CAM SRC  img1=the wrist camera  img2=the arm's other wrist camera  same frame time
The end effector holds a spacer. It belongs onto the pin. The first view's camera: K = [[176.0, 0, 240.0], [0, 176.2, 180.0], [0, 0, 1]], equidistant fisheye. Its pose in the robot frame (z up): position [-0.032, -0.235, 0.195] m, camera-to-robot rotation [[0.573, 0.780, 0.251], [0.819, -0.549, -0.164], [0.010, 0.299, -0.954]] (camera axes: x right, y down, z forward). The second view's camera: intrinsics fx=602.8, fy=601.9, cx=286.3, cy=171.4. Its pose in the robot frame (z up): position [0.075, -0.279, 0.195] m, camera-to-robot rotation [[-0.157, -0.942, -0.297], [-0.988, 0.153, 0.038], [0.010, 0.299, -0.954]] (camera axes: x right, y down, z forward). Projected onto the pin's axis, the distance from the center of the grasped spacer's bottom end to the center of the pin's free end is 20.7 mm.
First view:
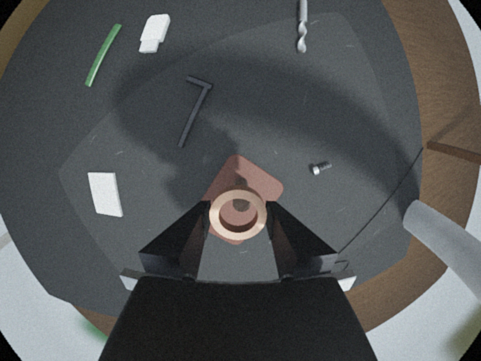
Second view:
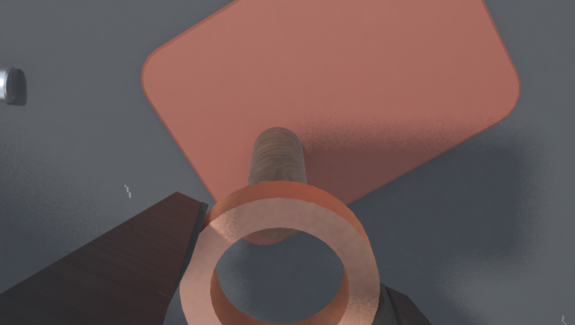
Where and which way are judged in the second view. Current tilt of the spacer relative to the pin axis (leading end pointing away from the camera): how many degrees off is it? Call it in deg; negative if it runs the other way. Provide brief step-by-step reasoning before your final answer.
If it were straight, the spacer would be seen about 26° from end-on
It's seen about 26° from end-on
Its rear end leans 26 - 26 = 0°
So: 0
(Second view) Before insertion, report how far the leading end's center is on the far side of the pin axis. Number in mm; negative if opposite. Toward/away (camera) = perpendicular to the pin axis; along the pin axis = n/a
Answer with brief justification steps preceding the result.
The second view: leading end at (280, 267), pin at (276, 209)
The first view: leading end at (238, 209), pin at (241, 203)
Let g be the gap along the axis, d the offset away from the second view's camera, and s the offset to the right in the second view
s ≈ 0.9 mm
In the second view it looks 12.5 mm out along the axis: 0.36 g + 0.93 d - 0.01 s = 12.5
In the first view it looks 4.5 mm out along the axis: 0.42 g - 0.83 d + 0.35 s = 4.5
Solving: g = 20.7 mm, d = 5.4 mm
So: 5.4
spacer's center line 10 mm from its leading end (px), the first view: (238, 216)
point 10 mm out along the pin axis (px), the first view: (242, 208)
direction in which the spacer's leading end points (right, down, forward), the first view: [-0.02, -0.30, 0.95]
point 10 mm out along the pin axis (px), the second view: (276, 224)
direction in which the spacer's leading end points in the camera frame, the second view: [0.00, -0.30, 0.95]
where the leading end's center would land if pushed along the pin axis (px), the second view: (280, 229)
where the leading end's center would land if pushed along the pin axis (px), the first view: (238, 198)
